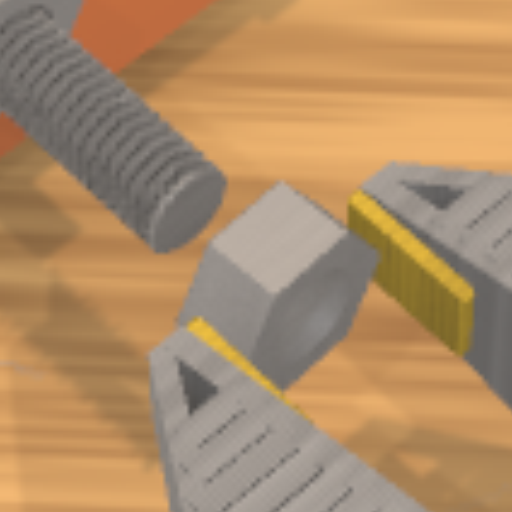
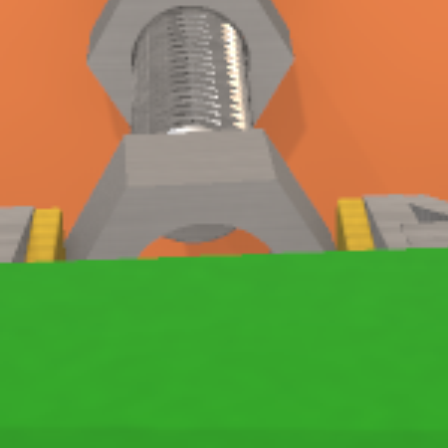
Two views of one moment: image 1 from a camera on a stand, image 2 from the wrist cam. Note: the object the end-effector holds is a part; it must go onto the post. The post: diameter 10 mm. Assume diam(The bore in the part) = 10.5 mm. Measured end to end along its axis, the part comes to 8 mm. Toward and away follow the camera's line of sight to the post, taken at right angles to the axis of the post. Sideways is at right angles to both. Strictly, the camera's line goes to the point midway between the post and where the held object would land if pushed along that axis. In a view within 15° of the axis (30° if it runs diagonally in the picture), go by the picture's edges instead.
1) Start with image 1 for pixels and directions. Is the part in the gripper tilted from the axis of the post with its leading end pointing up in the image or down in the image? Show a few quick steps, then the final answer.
Leading end at (245, 261)
10 mm back along its center line: (324, 325)
If it were straight, that would be at (320, 330)
The difference has a component of 5.9 px up in the image
At about 11.28 px/mm, that's 5.9 / 11.28 = 0.5 mm
Its tail end leans asin(0.5 / 10) = 3° that way, so its leading end points down in the image
So: down
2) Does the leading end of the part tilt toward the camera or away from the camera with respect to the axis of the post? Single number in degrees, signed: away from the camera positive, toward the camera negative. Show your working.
If it were straight, the part would be seen about 65° from end-on
It's seen about 65° from end-on
Its tail end leans 65 - 65 = 0°
So: 0
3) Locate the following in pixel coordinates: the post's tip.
(189, 212)
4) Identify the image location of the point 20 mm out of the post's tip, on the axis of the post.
(339, 348)
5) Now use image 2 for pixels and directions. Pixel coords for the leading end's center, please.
(197, 236)
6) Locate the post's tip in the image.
(194, 187)
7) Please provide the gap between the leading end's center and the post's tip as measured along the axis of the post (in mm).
7.4
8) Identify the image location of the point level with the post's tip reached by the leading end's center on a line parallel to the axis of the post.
(196, 189)
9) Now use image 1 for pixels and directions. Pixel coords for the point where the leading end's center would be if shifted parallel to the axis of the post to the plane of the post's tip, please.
(190, 212)
